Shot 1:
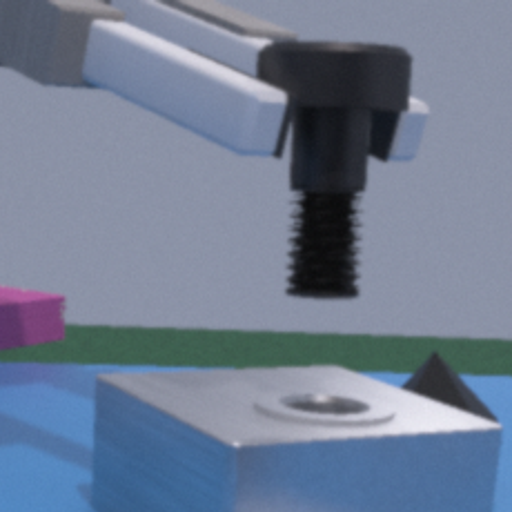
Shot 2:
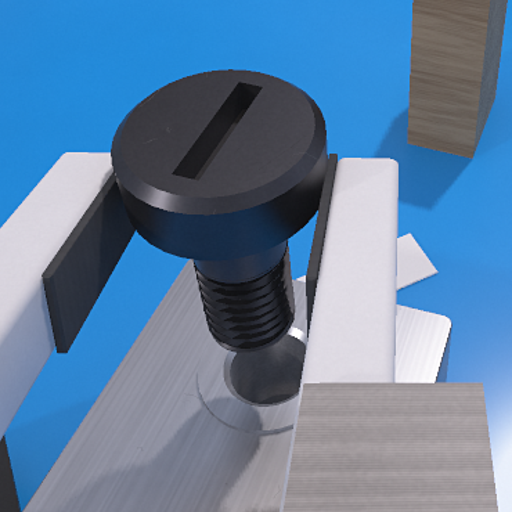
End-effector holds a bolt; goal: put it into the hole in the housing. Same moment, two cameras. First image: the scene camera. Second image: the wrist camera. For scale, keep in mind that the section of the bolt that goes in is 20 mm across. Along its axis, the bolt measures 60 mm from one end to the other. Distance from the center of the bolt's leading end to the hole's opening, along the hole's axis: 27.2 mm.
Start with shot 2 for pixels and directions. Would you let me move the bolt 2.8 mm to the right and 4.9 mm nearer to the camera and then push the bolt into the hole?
Not yet. That move goes the wrong way. Tilt the bolt's tail end 2° further from the camera, pivoting on its bottom. Move the bolt 2.8 mm to the right and 4.9 mm further from the camera. Then guide it straight in.
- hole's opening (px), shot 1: (324, 404)
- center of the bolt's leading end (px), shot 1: (321, 295)
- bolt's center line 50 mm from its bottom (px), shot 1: (332, 90)
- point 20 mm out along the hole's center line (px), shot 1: (331, 327)
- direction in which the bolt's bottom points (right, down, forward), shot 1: [-0.03, 0.96, 0.28]
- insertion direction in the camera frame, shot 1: [-0.06, 0.95, 0.30]
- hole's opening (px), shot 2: (270, 363)
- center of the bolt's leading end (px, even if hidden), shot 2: (252, 317)
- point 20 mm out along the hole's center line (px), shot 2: (264, 316)
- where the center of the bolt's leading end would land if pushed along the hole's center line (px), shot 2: (262, 382)
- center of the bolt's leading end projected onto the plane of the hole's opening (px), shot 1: (313, 399)
